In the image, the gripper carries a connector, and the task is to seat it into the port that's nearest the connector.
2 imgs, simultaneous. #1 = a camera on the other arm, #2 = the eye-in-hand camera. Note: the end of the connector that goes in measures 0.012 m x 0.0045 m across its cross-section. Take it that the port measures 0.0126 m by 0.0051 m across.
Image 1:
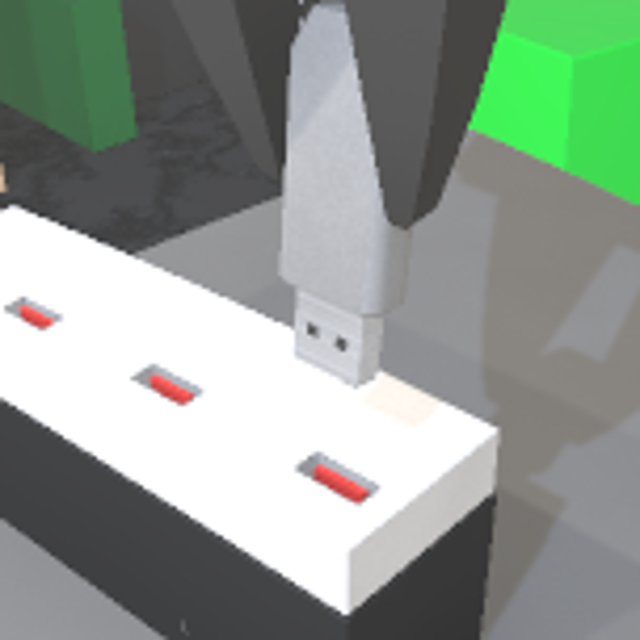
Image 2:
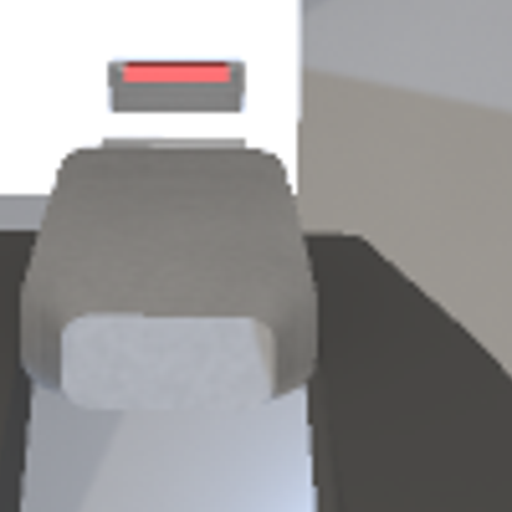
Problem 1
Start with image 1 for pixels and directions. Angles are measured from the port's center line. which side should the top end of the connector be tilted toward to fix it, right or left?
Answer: left
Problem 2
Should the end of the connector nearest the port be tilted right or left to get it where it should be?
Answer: right
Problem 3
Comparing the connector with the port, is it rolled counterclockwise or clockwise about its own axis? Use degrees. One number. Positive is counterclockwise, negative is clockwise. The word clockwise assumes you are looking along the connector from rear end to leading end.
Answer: -1
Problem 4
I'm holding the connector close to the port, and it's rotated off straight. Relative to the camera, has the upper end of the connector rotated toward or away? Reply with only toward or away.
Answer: away
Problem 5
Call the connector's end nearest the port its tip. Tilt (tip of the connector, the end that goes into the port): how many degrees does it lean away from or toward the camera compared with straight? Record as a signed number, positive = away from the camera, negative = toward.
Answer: -6°
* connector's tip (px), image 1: [334, 368]
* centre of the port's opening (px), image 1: [337, 478]
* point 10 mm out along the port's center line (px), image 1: [336, 425]
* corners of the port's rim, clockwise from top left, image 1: [294, 468], [316, 452], [380, 487], [358, 505]
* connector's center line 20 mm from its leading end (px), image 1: [345, 236]
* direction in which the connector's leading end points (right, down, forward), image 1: [-0.01, 0.76, 0.64]
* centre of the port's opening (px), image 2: [176, 86]
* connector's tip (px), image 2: [173, 163]
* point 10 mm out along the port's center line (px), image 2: [176, 123]
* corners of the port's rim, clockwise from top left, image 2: [108, 60], [244, 59], [244, 111], [109, 112]
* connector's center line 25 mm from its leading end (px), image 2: [171, 243]
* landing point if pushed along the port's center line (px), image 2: [174, 84]
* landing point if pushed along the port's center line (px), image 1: [336, 476]
